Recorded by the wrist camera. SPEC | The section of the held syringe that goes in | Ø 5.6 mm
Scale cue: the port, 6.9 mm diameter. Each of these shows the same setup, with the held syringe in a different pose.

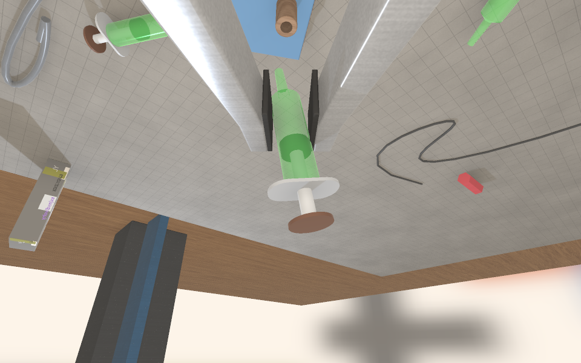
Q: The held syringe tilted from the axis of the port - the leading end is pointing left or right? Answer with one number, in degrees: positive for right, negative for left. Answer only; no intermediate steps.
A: -10
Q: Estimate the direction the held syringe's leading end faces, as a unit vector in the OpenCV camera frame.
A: [-0.16, -0.86, 0.48]

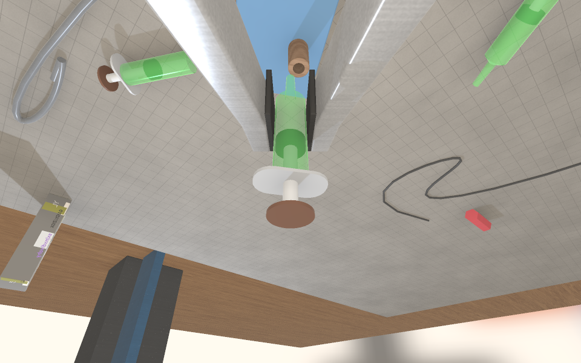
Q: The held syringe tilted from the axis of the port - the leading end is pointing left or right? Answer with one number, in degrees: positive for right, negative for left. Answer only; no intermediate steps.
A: 0
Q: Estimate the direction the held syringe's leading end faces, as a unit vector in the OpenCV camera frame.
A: [0.00, -0.80, 0.60]

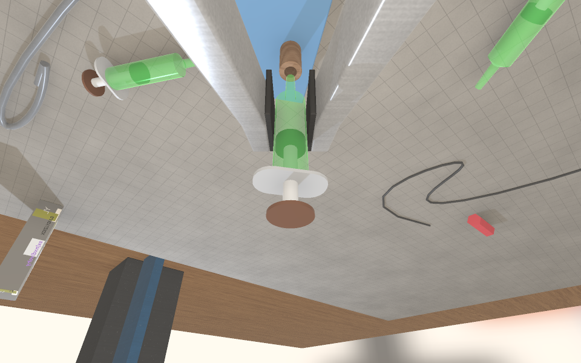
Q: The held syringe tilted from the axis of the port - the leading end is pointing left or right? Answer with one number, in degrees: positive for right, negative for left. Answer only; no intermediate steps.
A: 0
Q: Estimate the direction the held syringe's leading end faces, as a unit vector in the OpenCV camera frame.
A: [0.00, -0.80, 0.60]

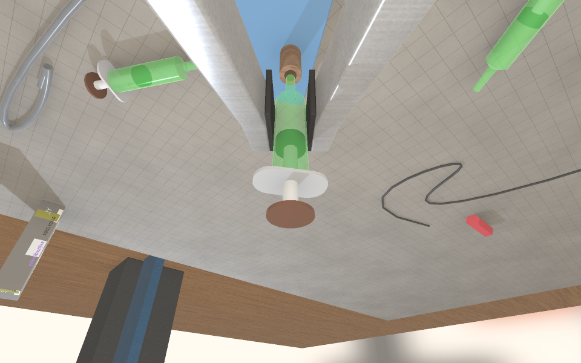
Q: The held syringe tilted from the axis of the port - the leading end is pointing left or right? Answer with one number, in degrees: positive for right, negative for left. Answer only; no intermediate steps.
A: 0
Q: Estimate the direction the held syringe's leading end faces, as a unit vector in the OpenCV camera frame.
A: [0.00, -0.80, 0.60]
